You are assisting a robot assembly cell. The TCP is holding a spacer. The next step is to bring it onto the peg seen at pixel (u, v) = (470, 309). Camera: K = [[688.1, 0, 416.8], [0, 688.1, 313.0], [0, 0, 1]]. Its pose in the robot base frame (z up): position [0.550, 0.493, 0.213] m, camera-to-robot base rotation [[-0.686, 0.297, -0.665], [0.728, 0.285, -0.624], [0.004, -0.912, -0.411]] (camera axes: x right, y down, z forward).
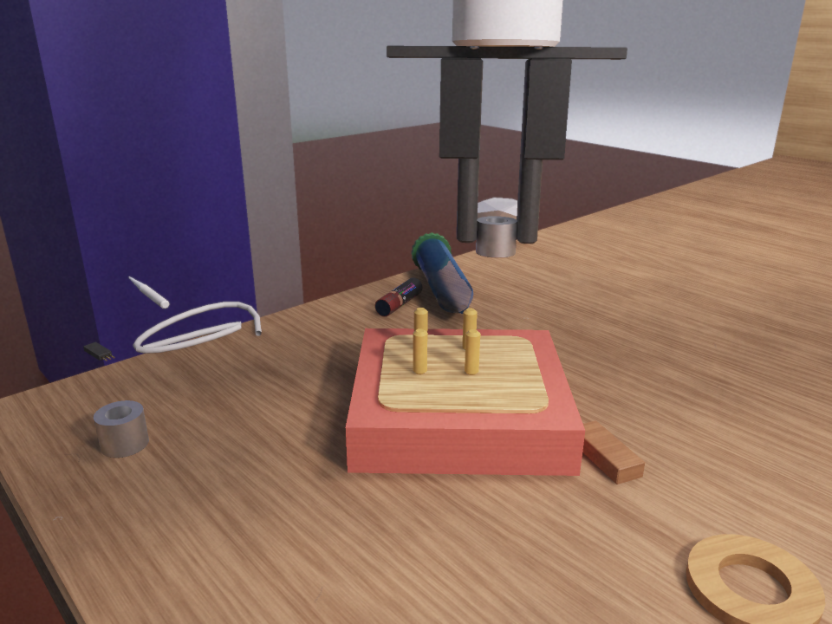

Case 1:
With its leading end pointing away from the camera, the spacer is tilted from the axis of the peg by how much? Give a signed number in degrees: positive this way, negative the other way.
-4
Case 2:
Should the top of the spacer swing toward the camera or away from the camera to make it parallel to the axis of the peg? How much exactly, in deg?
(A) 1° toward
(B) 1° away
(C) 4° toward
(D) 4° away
C
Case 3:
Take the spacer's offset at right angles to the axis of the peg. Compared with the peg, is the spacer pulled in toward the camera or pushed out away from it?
Pushed out
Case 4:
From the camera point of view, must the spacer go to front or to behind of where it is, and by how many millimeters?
To front, 37.1 mm
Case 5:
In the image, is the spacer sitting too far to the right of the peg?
Yes
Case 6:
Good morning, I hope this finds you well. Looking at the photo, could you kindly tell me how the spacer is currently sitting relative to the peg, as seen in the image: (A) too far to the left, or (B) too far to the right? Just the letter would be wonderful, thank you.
B
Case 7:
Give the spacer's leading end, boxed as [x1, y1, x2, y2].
[475, 247, 515, 258]
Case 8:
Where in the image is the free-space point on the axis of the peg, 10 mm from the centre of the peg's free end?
(471, 293)
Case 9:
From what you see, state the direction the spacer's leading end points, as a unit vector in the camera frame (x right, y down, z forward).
[-0.01, 0.94, 0.34]
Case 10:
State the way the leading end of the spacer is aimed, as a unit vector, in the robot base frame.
[0.06, 0.05, -1.00]
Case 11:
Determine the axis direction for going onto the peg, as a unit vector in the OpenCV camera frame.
[0.00, 0.91, 0.41]
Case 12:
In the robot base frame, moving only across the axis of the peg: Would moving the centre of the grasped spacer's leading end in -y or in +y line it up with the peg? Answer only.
+y
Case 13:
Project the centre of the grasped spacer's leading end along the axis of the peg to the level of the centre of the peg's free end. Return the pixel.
(493, 286)
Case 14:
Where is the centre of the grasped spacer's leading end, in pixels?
(495, 252)
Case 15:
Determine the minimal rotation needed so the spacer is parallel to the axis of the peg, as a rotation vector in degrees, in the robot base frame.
[-3, 3, 0]
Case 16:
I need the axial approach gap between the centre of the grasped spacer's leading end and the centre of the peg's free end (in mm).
21.7 mm
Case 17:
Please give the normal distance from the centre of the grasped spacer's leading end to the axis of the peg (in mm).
39.3 mm
